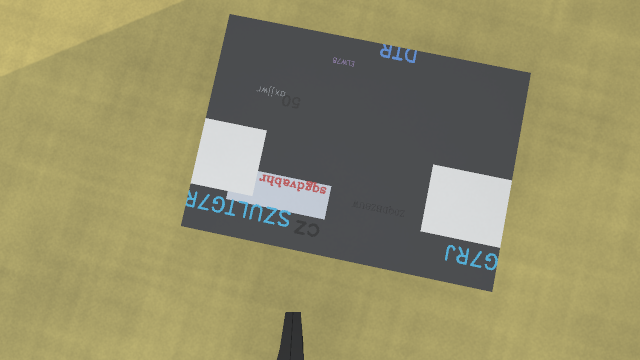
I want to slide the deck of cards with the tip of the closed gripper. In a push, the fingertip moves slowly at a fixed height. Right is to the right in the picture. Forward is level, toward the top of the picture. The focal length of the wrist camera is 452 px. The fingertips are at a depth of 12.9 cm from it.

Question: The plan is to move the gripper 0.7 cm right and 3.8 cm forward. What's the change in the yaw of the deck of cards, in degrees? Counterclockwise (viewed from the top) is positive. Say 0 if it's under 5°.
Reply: -10
